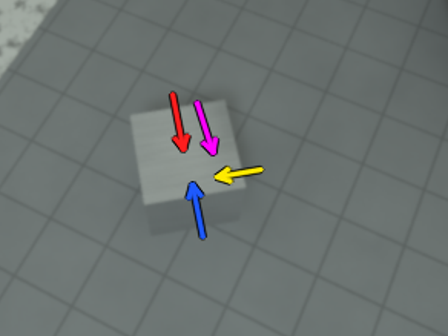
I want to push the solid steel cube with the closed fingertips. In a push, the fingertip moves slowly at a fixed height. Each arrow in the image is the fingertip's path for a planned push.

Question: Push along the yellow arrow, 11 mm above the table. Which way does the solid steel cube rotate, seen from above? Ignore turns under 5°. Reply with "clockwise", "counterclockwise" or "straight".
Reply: straight
